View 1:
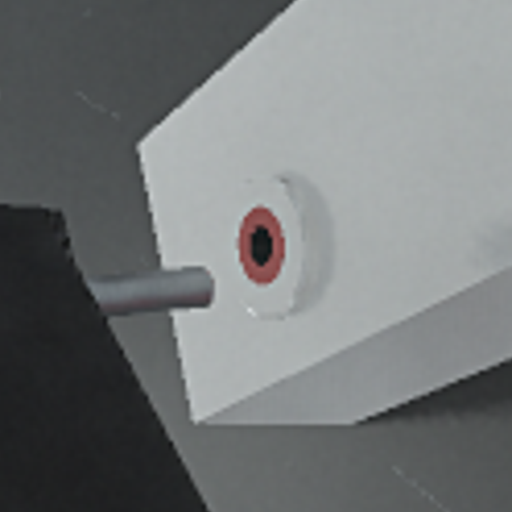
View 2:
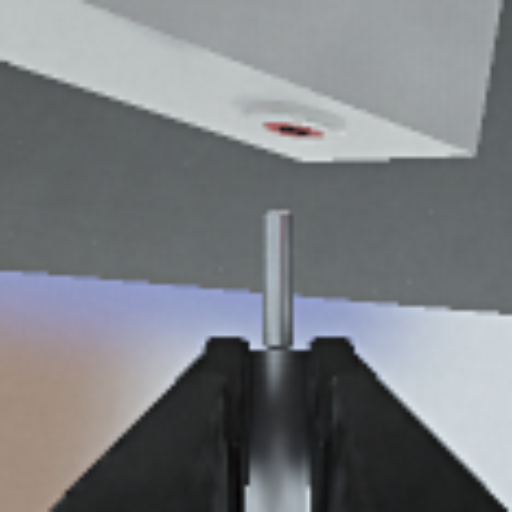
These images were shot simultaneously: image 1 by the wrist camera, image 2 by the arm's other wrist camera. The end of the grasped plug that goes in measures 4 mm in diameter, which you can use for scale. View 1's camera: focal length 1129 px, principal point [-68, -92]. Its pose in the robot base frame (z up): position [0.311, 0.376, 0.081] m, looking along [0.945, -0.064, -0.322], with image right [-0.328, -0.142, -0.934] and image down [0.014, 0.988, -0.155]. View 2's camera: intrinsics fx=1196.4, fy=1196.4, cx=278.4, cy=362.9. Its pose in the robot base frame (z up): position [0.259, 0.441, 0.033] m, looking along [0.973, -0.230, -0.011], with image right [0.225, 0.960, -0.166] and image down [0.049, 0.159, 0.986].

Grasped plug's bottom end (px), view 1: [208, 285]
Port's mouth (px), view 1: [260, 245]
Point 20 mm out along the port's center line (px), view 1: [104, 234]
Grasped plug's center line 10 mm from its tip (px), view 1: [117, 294]
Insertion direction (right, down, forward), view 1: [0.93, 0.15, 0.32]
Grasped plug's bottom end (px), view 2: [278, 211]
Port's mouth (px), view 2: [293, 130]
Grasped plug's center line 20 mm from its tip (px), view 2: [278, 364]
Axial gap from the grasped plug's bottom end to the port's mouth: 12.7 mm
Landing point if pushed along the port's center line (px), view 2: [295, 115]
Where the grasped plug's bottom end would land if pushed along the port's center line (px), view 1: [312, 291]

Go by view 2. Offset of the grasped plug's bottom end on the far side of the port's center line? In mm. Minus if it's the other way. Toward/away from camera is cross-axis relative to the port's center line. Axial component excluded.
-9.7

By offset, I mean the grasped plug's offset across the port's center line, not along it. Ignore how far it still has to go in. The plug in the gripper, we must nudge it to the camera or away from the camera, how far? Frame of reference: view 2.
Away from the camera, 9.7 mm.

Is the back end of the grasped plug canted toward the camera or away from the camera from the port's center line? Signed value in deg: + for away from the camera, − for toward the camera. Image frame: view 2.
1.5

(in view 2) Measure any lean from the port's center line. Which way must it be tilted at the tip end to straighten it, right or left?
right

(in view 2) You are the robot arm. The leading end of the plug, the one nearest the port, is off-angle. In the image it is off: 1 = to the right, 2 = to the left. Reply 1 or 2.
2

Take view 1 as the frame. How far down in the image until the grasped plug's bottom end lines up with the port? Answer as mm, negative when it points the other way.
-4.4
